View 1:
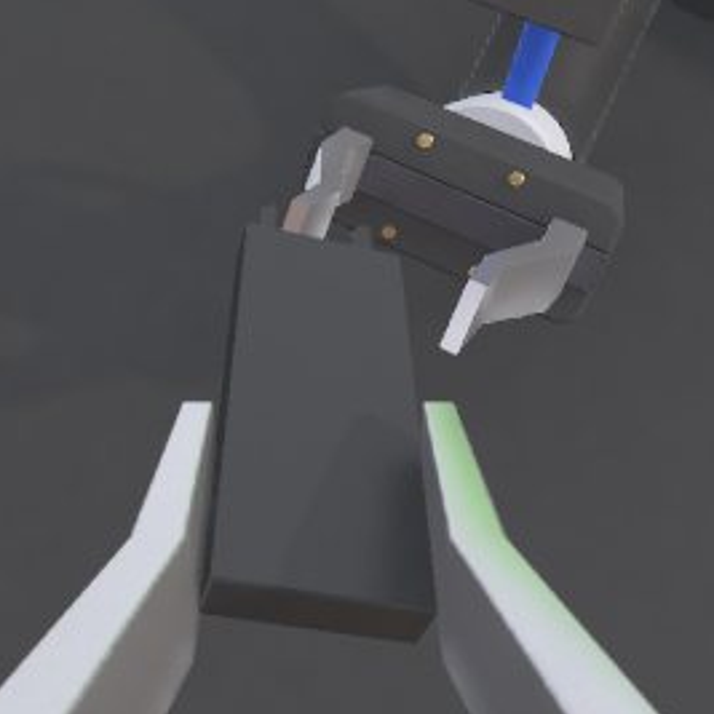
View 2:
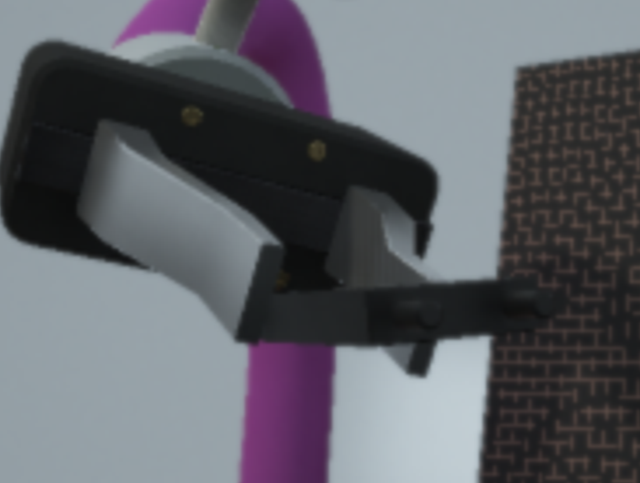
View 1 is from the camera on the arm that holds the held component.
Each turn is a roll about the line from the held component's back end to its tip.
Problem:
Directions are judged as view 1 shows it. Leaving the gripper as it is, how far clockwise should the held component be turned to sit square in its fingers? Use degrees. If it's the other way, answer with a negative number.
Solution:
-16
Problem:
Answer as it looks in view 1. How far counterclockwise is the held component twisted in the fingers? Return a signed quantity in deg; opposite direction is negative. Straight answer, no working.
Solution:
-16
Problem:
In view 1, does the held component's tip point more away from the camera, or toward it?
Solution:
Away
